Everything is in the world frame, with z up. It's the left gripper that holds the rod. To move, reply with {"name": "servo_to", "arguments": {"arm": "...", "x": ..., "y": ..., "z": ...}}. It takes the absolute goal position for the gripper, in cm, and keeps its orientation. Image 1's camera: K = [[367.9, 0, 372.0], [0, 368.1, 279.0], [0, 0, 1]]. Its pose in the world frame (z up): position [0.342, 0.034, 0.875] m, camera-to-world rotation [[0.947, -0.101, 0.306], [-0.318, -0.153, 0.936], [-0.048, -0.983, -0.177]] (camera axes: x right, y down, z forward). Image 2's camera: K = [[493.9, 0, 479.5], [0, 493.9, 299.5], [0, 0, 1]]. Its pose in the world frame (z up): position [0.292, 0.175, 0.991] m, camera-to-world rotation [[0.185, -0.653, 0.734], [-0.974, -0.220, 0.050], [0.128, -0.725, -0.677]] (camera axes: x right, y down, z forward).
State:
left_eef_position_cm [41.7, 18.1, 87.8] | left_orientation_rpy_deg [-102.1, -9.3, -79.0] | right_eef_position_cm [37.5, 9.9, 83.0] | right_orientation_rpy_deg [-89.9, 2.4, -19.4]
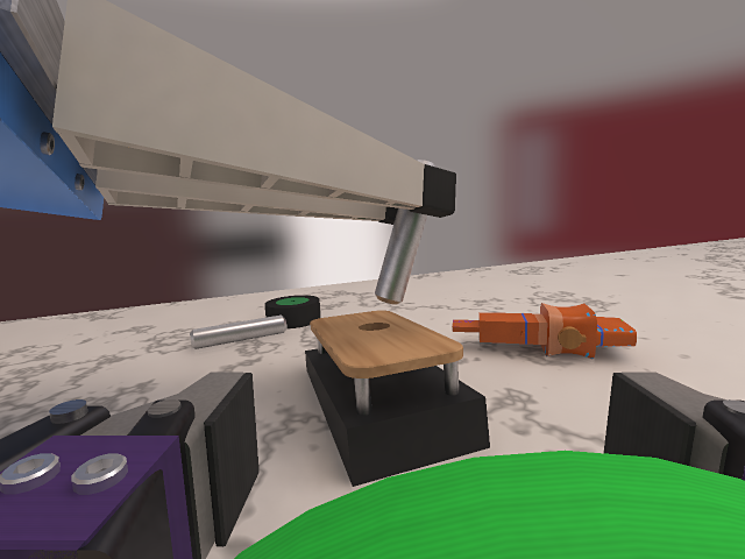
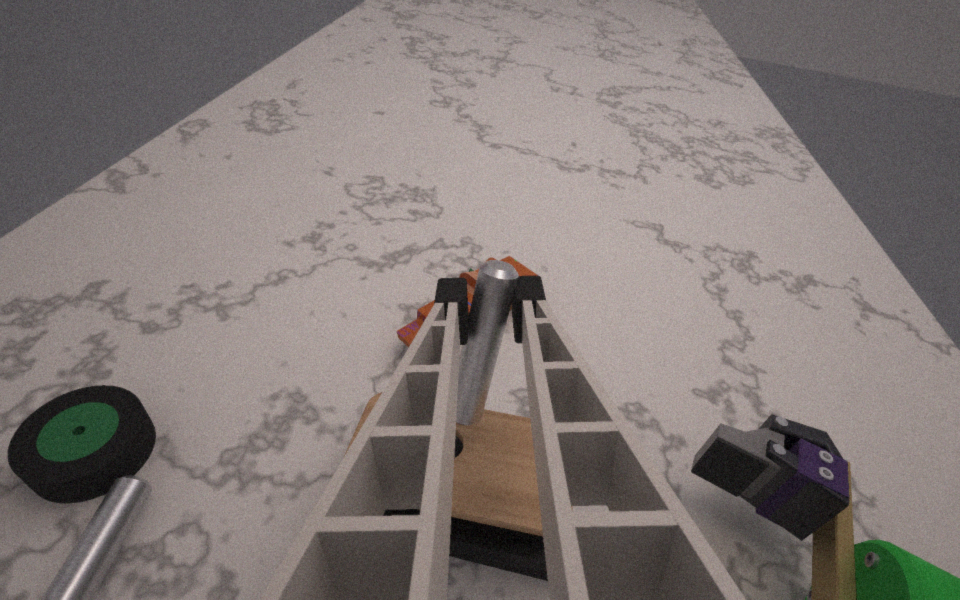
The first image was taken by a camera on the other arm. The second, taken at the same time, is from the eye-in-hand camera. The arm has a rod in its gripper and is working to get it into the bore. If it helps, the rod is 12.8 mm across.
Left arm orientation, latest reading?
[-102.1, -9.3, -79.0]
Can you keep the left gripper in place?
{"name": "servo_to", "arguments": {"arm": "left", "x": 41.7, "y": 18.1, "z": 87.8}}
